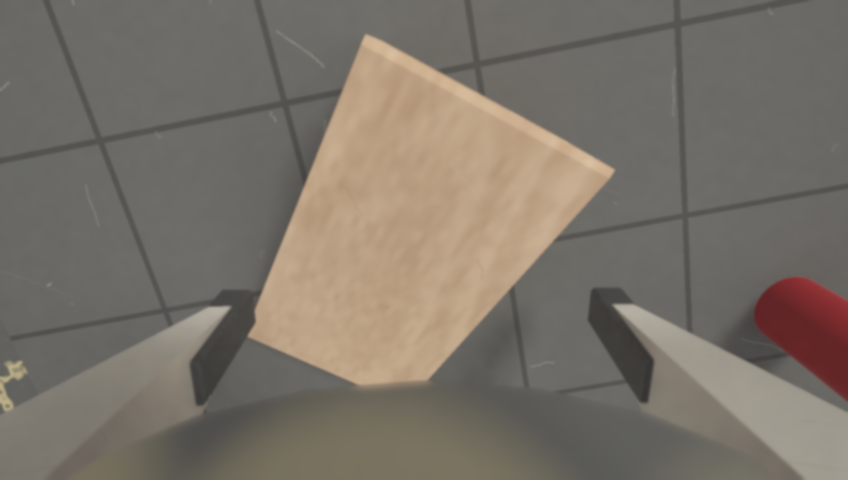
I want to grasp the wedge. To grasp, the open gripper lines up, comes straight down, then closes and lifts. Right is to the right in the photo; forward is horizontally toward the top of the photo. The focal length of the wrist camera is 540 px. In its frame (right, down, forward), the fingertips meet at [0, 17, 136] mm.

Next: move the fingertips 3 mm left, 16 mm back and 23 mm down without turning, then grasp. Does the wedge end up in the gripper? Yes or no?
No

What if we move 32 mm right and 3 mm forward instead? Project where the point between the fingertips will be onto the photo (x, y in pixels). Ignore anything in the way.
[547, 295]

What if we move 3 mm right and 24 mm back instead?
[432, 387]

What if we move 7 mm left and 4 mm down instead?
[395, 299]

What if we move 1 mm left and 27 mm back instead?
[418, 397]

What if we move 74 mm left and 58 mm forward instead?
[79, 64]
